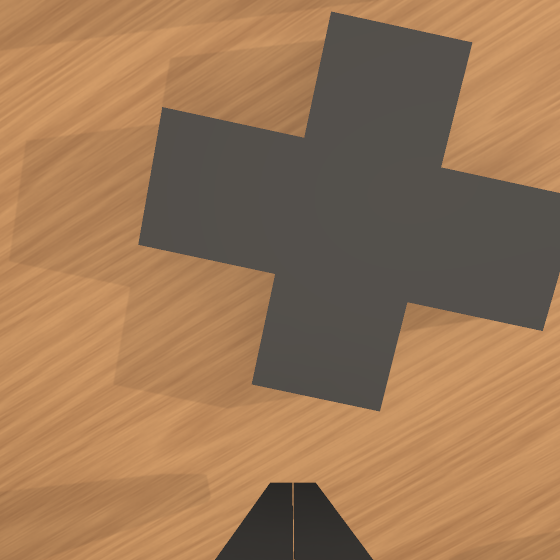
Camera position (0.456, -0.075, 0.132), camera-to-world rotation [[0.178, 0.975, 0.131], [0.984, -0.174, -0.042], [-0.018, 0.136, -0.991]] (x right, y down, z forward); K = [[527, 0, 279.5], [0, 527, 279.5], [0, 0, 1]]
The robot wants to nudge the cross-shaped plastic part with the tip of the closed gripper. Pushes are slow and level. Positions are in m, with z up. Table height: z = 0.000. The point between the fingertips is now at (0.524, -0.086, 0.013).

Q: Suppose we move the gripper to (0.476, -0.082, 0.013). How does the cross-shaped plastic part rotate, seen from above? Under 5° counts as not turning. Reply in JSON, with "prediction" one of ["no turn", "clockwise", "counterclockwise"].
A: {"prediction": "clockwise"}

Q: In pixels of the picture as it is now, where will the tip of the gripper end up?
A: (275, 298)
